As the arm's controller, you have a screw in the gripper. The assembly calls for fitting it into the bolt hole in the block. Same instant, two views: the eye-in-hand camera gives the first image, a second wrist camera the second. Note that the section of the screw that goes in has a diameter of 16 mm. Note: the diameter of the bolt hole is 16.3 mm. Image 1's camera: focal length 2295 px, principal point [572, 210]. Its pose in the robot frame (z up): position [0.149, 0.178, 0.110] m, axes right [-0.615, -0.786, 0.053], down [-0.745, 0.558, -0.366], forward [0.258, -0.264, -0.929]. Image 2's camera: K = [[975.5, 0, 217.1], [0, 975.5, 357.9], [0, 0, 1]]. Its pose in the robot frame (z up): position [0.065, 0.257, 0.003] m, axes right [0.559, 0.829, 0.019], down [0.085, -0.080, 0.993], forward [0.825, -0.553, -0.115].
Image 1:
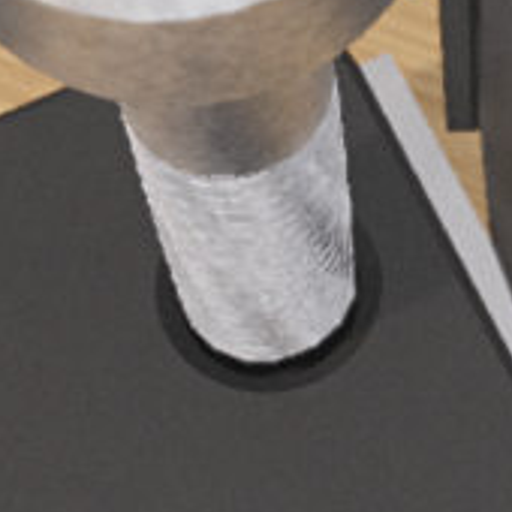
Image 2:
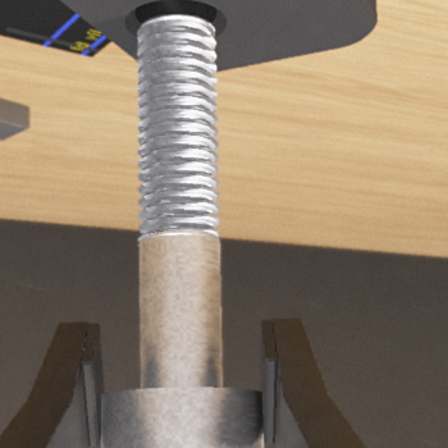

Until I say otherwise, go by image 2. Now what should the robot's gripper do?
It's lined up and straight, so guide it straight in.
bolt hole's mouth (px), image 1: [269, 284]
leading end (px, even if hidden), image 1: [267, 279]
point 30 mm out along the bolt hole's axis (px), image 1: [242, 154]
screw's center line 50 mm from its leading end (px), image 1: [217, 35]
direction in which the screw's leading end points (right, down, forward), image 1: [-0.05, 0.36, 0.93]
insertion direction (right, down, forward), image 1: [-0.05, 0.37, 0.93]
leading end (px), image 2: [176, 30]
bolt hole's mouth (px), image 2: [176, 23]
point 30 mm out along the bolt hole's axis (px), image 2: [178, 170]
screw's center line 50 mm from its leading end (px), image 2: [180, 278]
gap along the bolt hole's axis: 1.3 mm
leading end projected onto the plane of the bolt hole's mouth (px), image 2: [176, 23]
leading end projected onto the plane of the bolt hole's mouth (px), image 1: [269, 284]
